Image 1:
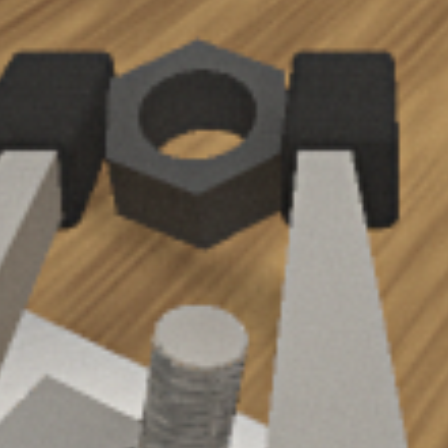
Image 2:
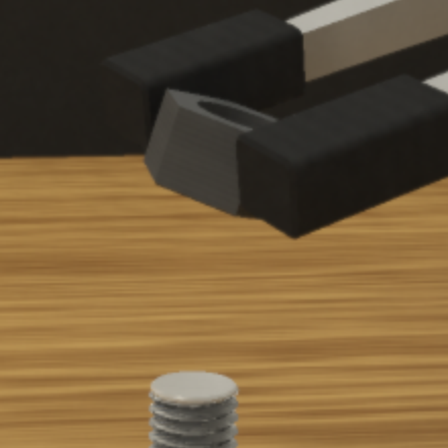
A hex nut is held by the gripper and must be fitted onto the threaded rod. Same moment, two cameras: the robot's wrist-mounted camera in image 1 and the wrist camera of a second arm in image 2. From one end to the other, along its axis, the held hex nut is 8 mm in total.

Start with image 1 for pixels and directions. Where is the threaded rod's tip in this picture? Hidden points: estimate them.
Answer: (202, 334)
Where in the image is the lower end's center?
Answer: (204, 173)
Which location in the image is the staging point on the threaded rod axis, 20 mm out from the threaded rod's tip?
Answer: (227, 180)
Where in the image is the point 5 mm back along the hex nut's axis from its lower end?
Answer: (200, 138)
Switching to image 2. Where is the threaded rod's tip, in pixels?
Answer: (193, 384)
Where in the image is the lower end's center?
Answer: (219, 194)
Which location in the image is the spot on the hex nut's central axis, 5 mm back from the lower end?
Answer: (234, 149)
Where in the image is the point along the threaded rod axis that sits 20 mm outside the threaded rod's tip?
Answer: (196, 206)
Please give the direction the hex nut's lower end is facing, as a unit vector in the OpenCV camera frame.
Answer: [-0.30, 0.92, 0.25]
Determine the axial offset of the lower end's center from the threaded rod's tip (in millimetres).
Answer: 21.5 mm
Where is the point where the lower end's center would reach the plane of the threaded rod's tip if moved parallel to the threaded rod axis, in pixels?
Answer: (216, 387)
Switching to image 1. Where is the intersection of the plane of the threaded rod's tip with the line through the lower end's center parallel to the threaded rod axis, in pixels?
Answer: (178, 340)
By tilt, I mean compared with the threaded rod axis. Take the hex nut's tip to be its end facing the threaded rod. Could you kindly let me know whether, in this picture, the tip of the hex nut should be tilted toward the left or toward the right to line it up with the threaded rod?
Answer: The tip should be tilted toward the left.
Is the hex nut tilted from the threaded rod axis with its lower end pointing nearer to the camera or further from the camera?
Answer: Further
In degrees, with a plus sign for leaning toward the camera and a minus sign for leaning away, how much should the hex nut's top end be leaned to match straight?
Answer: -15°
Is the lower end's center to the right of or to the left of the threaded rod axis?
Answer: Left
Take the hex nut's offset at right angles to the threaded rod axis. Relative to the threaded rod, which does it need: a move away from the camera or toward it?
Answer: away
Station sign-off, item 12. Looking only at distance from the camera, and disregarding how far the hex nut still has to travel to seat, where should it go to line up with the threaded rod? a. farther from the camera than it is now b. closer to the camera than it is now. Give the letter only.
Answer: a
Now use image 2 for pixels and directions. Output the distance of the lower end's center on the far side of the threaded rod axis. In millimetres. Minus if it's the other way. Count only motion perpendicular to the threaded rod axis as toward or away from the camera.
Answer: -1.1
